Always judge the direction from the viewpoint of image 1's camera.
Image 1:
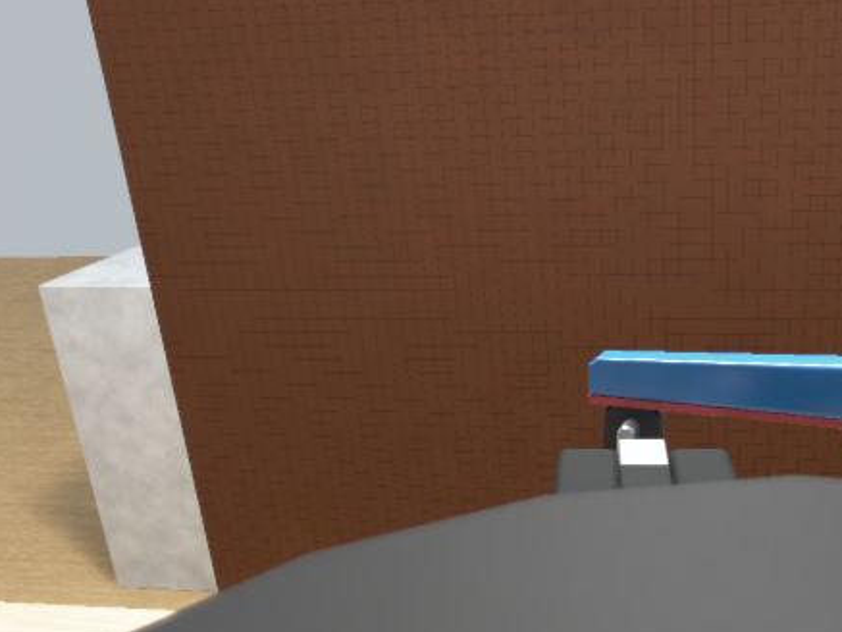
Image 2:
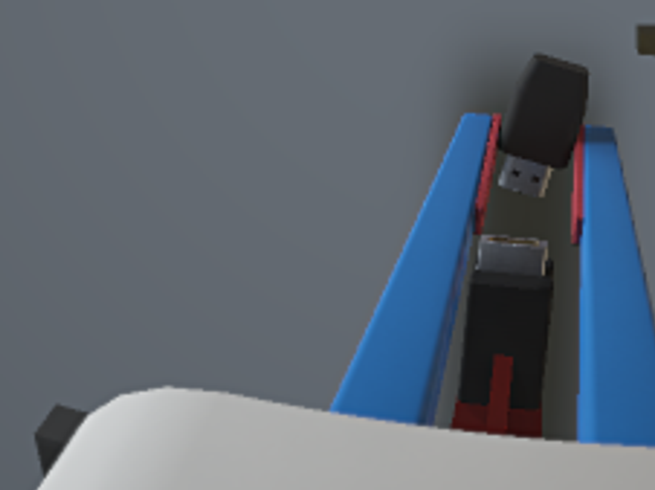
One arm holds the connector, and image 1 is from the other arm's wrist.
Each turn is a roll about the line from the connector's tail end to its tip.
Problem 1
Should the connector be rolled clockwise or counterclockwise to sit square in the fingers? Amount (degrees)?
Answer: 0.7 degrees counterclockwise
